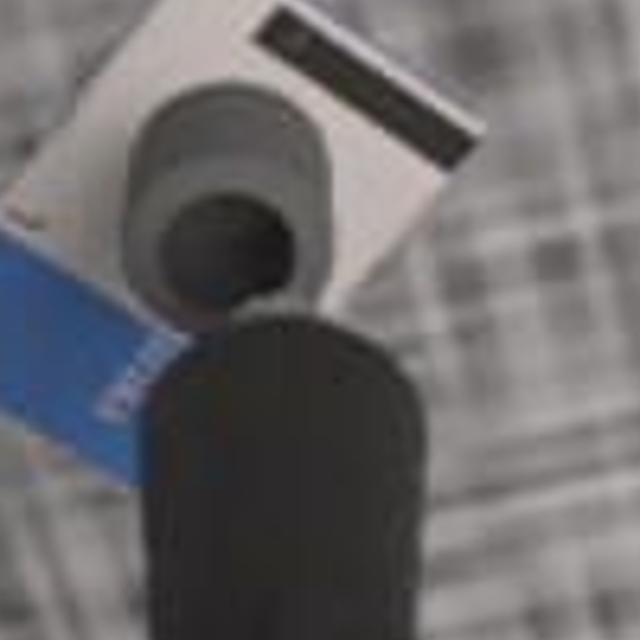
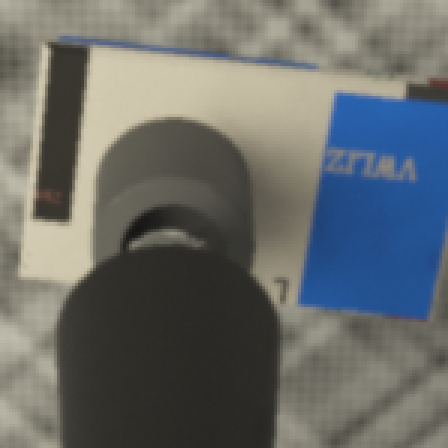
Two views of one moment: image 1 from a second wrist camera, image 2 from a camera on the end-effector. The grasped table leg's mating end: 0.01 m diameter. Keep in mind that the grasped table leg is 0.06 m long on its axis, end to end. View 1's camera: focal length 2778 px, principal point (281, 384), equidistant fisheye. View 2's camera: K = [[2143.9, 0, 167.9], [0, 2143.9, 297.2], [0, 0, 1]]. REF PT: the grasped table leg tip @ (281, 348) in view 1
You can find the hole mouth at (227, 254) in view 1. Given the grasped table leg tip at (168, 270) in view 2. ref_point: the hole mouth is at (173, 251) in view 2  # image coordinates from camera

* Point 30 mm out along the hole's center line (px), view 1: (222, 452)
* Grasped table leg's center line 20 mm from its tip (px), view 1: (282, 489)
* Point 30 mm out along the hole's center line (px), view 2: (173, 407)
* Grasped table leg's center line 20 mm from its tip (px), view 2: (168, 378)
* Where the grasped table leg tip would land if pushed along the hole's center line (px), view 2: (168, 213)
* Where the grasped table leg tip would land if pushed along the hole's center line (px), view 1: (280, 273)
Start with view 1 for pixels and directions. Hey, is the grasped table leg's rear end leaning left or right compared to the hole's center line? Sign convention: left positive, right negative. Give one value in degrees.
0
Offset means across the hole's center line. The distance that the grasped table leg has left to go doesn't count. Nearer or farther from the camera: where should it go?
nearer
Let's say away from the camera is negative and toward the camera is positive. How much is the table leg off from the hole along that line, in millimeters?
-2 mm
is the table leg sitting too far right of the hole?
yes
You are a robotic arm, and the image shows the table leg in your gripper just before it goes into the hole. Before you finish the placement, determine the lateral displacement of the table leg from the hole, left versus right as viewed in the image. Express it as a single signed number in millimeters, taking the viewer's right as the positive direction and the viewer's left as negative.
+4 mm
